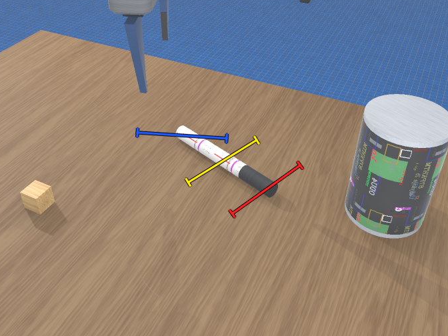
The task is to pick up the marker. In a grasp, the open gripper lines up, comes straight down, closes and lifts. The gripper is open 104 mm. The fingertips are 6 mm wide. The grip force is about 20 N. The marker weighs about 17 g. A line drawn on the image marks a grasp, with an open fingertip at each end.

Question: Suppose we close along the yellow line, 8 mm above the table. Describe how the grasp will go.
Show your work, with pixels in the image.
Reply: Open fingertips: [188, 182] and [256, 140]
Way in: clear.
The fingers overlap it by 8 mm from their tips.
Width at the pads: 15 mm
Once gripped, the pads press on it head-on.
Weight: about 17 g
Center of mass: [223, 159], 1 mm horizontally from the middle of where it's gripped
The pads can hold that.
Answer: It's held firmly, and lifts cleanly.
